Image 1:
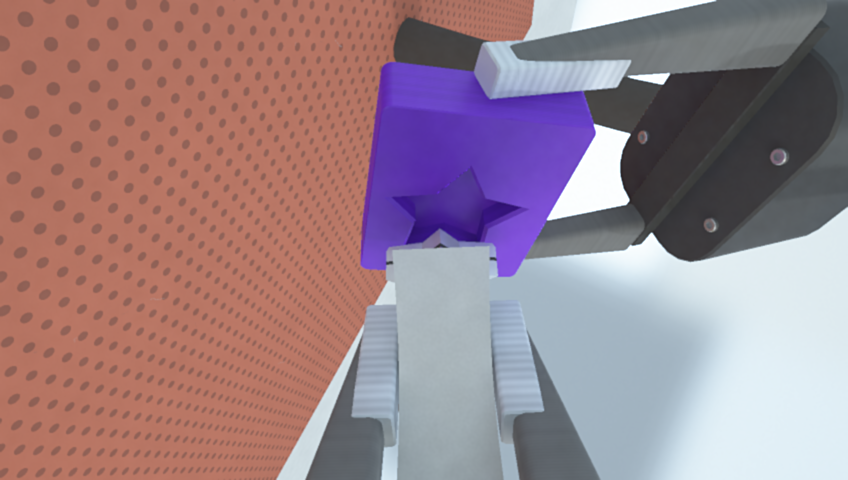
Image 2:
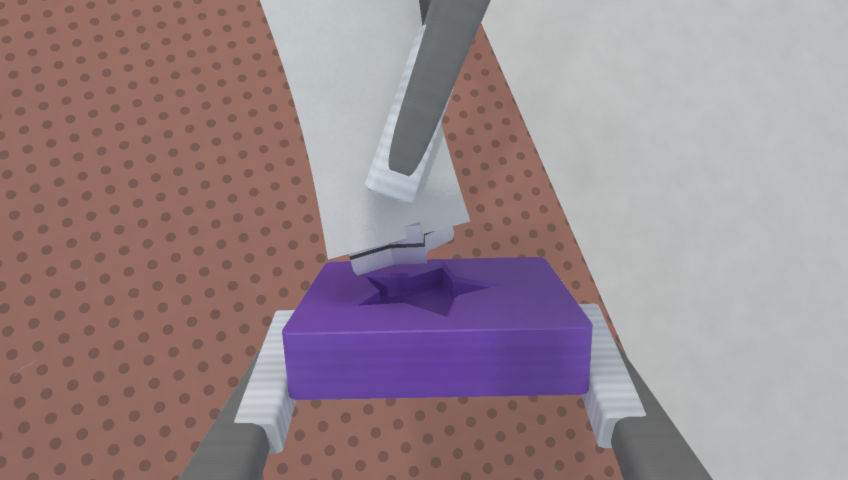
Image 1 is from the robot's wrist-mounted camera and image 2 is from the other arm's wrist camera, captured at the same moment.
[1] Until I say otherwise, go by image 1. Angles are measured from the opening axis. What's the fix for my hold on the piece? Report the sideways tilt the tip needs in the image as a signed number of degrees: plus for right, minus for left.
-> -2°
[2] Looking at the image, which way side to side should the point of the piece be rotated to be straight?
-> Left
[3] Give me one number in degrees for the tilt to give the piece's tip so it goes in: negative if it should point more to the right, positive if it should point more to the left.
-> +2°
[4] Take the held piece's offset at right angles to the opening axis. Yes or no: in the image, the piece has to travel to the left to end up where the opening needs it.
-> No
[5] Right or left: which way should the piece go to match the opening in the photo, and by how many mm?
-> Right, 4.3 mm
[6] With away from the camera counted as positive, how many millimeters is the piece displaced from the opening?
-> 4.5 mm
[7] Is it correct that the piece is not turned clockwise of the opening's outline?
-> Yes
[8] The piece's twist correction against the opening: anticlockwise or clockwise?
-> The twist correction is clockwise.
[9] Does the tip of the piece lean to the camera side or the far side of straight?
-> It leans to the camera side, by 11°.
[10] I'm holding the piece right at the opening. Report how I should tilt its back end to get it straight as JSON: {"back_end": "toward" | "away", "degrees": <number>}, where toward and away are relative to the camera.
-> {"back_end": "toward", "degrees": 11}
